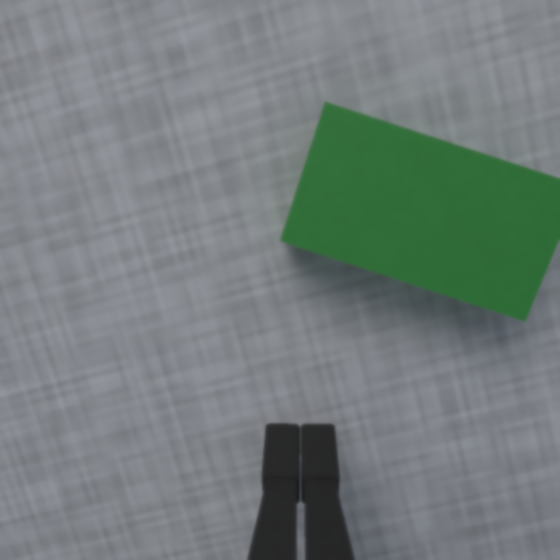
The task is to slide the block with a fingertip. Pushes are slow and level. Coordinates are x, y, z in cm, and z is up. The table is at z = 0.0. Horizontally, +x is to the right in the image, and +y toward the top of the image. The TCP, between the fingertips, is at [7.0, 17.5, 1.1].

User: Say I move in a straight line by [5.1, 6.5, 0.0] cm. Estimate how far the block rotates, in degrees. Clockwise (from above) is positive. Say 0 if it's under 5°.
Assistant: -48
